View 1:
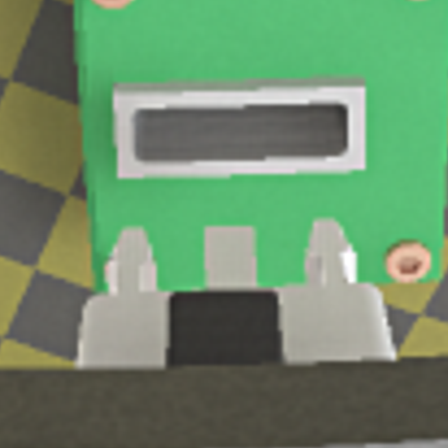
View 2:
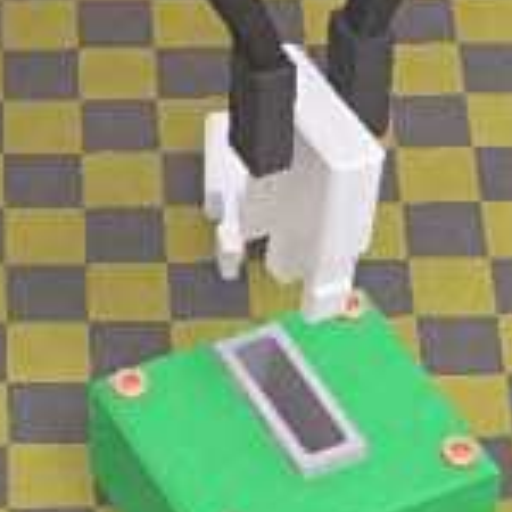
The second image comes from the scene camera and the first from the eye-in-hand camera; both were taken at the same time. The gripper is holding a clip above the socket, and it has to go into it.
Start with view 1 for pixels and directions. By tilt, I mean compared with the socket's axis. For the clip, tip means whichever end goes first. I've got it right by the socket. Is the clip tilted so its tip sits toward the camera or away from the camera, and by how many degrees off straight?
Tip away from the camera, 4°

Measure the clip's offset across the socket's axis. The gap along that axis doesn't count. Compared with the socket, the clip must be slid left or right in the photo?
Right
